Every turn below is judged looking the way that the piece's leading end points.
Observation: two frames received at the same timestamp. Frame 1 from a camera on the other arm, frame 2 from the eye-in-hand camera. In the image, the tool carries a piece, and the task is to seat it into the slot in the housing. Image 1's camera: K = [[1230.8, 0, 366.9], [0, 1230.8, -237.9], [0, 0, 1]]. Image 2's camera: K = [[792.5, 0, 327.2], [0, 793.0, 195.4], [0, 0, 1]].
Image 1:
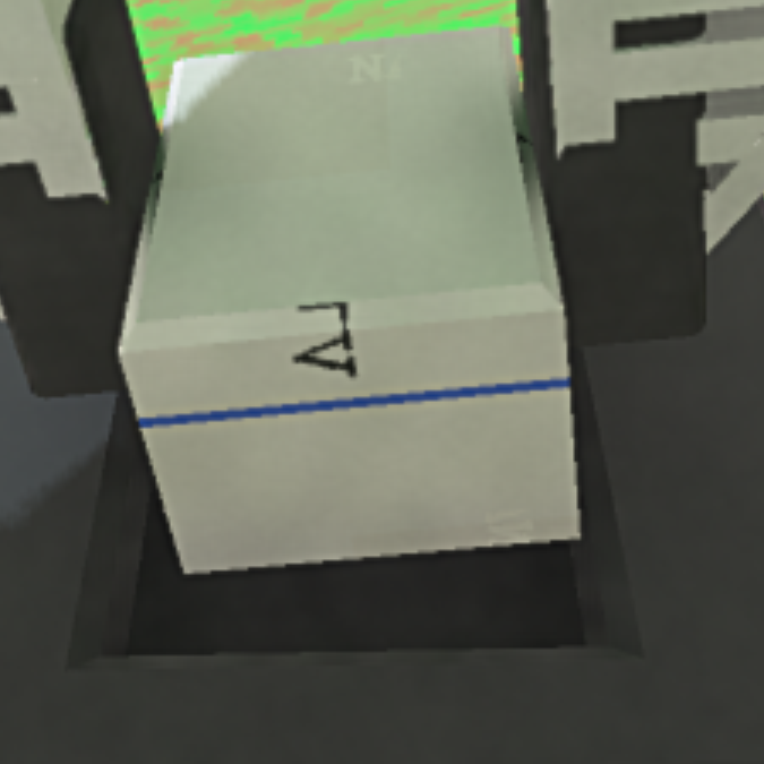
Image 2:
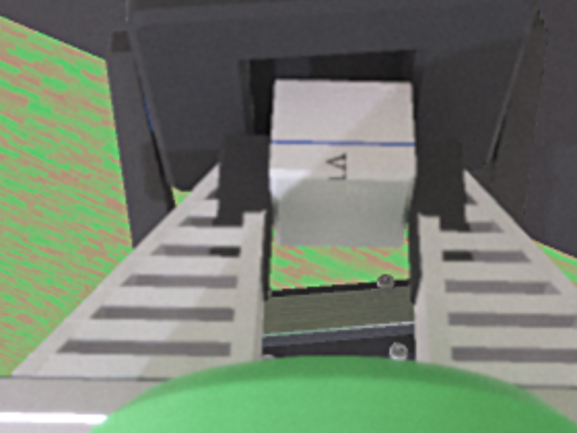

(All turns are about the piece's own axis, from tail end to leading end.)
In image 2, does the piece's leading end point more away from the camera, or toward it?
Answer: Away
